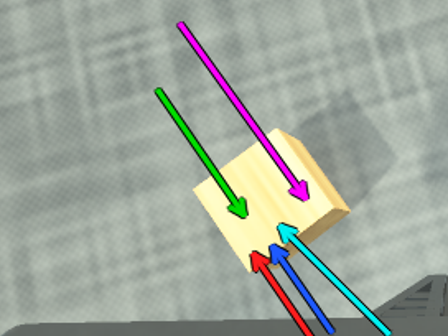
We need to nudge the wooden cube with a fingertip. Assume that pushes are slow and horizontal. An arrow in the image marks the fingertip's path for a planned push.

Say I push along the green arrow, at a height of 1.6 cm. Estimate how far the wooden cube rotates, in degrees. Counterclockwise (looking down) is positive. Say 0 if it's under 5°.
61
